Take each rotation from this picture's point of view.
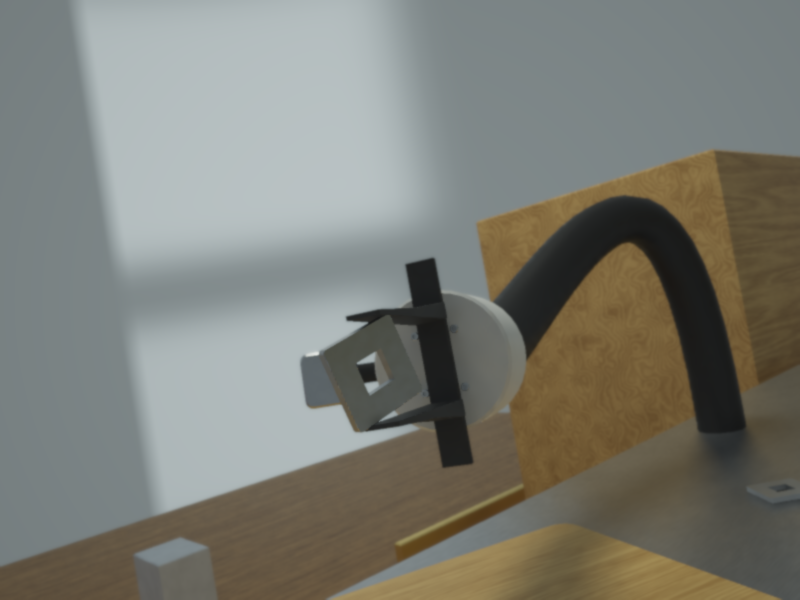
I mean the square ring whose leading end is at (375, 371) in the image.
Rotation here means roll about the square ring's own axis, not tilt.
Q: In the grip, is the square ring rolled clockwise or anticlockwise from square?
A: anticlockwise
